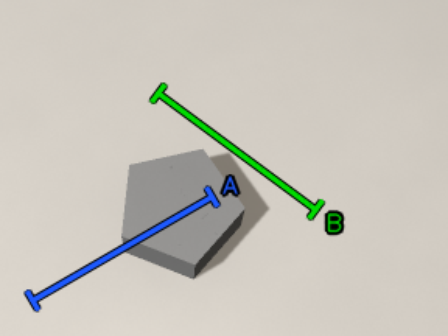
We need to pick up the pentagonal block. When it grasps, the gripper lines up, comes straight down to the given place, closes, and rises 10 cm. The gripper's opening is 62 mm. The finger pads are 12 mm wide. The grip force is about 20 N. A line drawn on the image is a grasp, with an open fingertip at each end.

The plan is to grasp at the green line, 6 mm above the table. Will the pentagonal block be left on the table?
Yes
